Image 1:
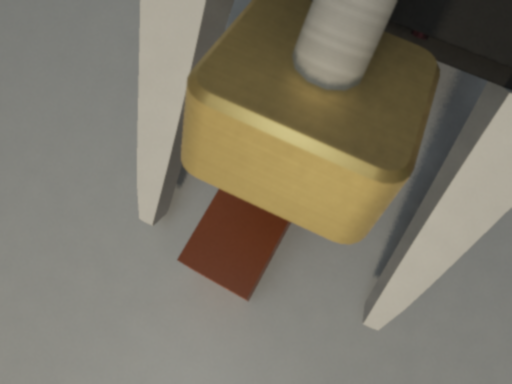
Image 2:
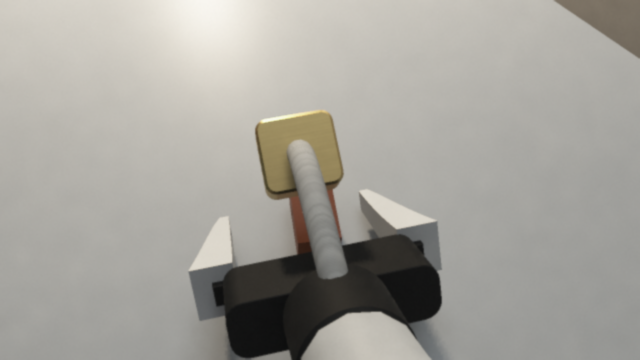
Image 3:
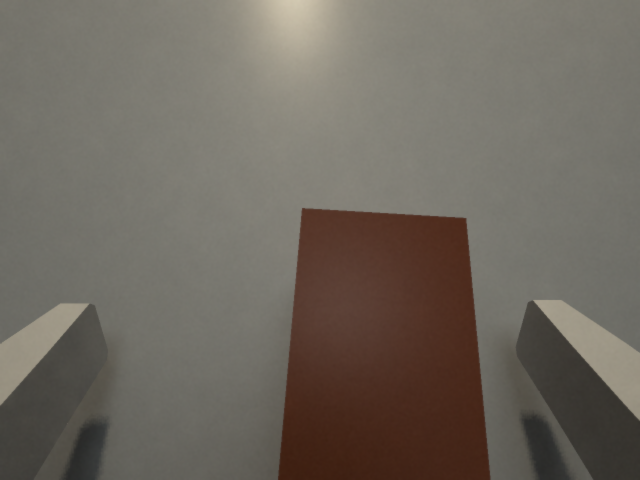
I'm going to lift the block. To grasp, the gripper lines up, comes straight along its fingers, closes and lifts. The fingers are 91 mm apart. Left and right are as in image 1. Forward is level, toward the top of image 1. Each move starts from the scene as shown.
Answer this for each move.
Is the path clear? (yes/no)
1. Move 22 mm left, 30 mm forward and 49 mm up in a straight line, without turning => yes
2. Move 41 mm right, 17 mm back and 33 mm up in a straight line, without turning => no
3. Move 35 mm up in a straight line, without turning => yes
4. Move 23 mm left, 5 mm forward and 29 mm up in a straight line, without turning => yes
